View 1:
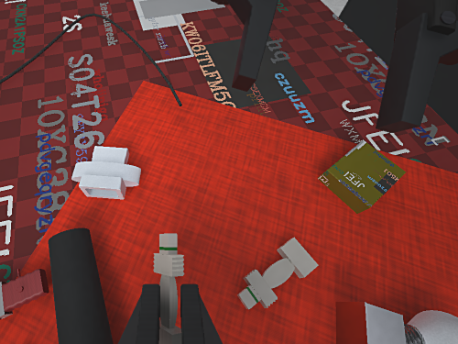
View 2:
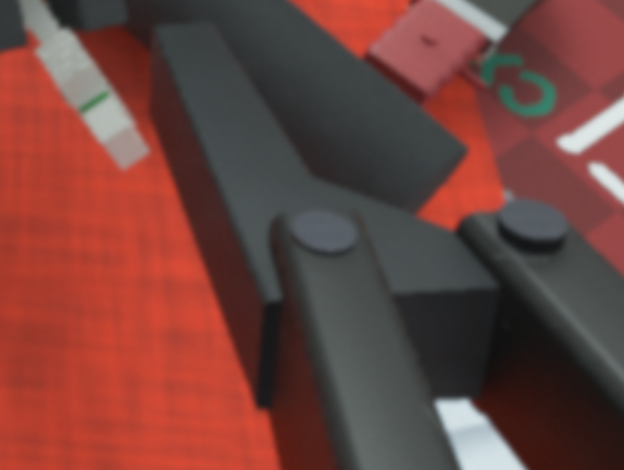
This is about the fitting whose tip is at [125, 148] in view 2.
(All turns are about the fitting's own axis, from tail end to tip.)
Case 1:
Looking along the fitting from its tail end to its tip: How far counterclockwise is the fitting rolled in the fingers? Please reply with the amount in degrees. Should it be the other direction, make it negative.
-29.8
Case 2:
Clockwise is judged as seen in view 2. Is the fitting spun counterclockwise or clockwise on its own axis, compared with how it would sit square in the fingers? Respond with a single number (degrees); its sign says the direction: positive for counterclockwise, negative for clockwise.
29.8
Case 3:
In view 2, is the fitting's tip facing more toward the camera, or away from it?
Toward
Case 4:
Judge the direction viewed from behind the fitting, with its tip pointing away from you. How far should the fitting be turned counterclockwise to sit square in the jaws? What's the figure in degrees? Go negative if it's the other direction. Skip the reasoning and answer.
29.8
